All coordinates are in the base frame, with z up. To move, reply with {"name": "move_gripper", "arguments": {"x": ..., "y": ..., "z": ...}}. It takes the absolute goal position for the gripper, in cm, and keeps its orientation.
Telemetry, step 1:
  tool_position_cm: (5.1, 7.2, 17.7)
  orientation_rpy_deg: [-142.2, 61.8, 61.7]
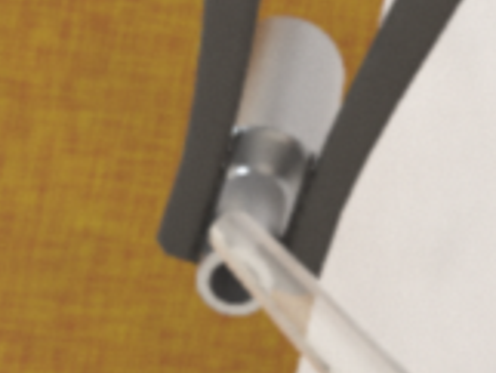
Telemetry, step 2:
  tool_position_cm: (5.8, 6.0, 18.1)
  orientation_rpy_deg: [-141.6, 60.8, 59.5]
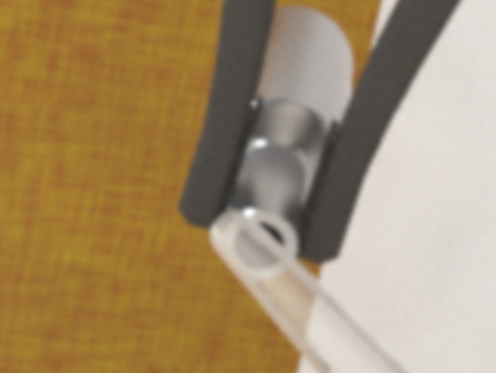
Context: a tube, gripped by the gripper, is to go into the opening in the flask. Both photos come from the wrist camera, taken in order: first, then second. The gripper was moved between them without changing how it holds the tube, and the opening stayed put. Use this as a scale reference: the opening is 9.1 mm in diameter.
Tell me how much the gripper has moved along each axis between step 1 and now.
(0.7, -1.2, 0.4)
